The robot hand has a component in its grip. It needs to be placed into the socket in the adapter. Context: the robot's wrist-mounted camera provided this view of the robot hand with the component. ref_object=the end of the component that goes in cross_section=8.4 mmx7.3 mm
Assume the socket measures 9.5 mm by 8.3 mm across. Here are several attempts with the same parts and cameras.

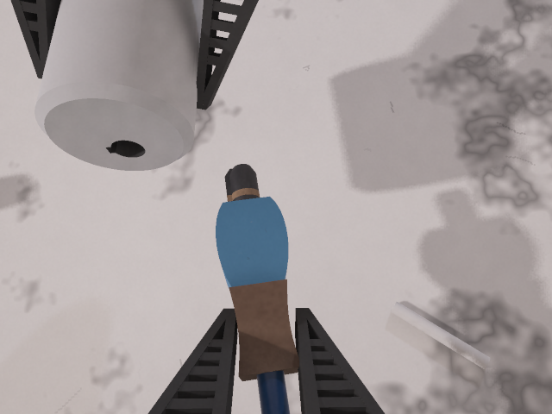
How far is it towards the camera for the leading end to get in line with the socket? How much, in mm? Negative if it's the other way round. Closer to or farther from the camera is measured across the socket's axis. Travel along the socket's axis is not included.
2.7
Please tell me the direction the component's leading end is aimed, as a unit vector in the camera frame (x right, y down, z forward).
[-0.15, -0.90, 0.40]
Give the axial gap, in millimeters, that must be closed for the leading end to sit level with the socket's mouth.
0.8 mm

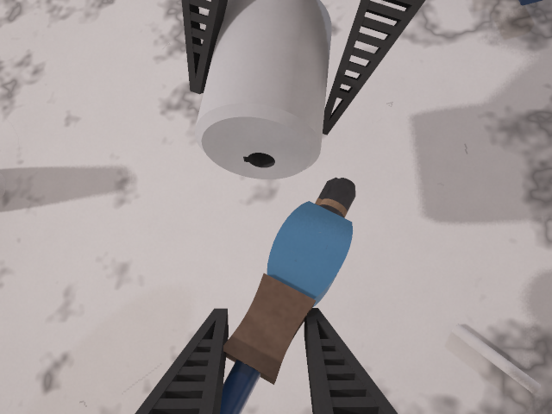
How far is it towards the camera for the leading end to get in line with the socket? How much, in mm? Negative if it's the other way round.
-8.9
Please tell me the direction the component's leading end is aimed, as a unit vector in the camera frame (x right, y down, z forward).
[0.47, -0.80, 0.37]
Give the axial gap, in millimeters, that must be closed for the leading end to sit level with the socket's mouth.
9.8 mm

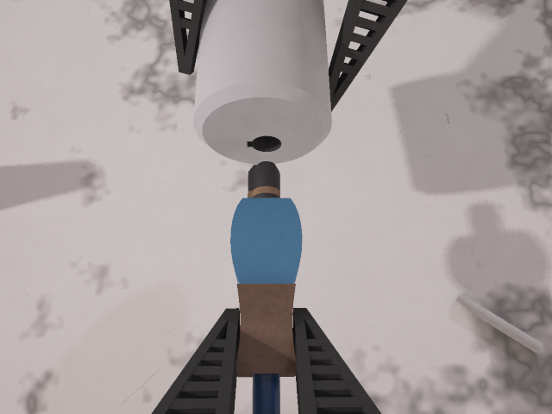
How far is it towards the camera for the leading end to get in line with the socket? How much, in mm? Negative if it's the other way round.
0.0
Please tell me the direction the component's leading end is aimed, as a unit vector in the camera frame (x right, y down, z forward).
[-0.01, -0.92, 0.39]
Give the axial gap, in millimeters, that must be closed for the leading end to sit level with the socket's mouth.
6.7 mm

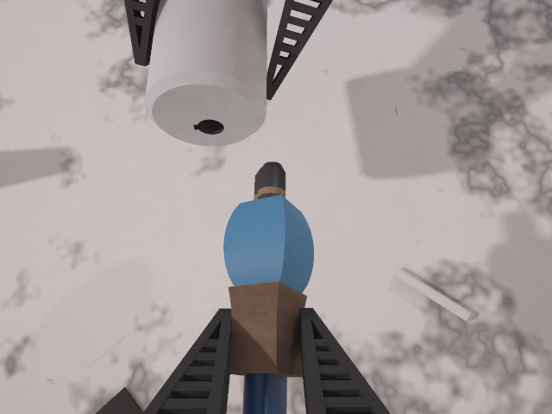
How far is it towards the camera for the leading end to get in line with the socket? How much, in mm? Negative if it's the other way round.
-14.4
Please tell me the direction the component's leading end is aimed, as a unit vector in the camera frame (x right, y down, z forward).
[0.02, -0.92, 0.39]
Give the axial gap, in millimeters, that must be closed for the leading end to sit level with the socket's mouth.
20.8 mm

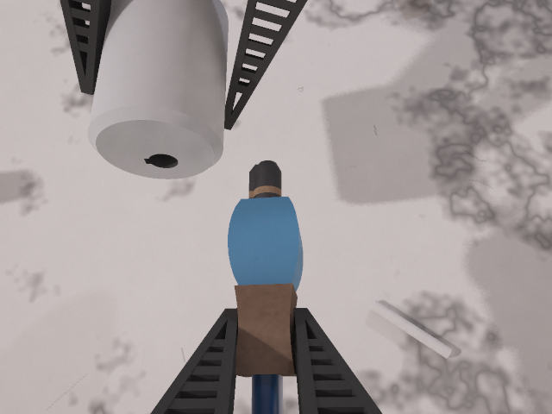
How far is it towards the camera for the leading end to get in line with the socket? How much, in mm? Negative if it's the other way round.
-12.2
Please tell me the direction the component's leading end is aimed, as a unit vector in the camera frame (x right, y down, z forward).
[-0.01, -0.93, 0.38]
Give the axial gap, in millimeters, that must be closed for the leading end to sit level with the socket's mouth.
5.7 mm
